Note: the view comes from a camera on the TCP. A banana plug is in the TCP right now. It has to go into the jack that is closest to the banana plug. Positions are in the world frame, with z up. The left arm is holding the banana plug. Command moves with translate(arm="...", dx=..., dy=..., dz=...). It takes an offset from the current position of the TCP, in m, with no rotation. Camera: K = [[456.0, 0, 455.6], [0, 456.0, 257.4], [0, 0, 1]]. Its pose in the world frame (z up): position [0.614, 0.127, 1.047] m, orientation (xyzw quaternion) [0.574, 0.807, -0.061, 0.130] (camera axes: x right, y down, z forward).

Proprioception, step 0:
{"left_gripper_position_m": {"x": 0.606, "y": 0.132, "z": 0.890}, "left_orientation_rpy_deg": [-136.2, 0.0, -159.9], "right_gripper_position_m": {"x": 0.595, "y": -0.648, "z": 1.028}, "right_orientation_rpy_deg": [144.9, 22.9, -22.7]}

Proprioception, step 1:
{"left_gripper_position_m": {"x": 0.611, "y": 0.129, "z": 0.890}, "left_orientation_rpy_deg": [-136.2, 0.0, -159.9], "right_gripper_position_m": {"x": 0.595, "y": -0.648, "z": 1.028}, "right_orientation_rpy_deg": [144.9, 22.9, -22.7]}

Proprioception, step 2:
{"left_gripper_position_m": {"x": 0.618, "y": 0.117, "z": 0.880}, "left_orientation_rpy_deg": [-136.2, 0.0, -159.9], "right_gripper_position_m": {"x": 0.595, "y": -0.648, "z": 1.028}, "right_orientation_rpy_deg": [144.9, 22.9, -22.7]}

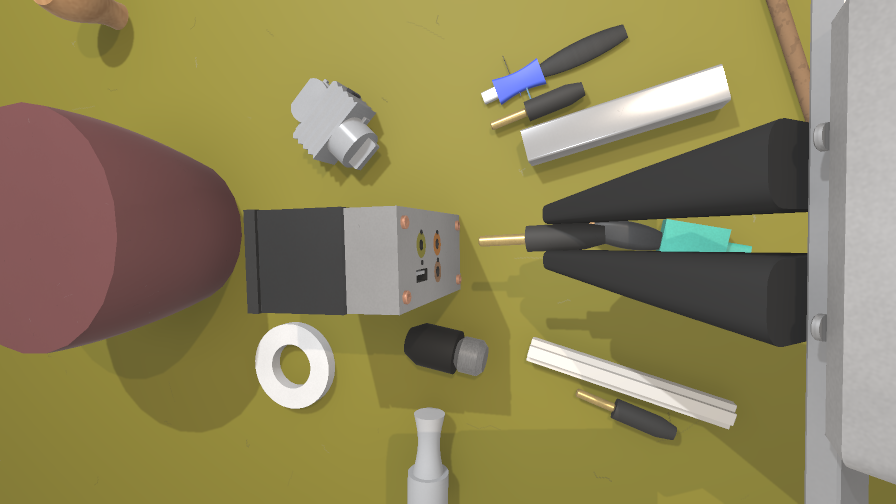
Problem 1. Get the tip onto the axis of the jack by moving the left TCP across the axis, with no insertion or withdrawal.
translate(arm="left", dx=0.001, dy=0.000, dz=-0.001)
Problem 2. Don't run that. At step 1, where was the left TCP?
{"x": 0.611, "y": 0.129, "z": 0.890}
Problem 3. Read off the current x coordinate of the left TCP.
0.618
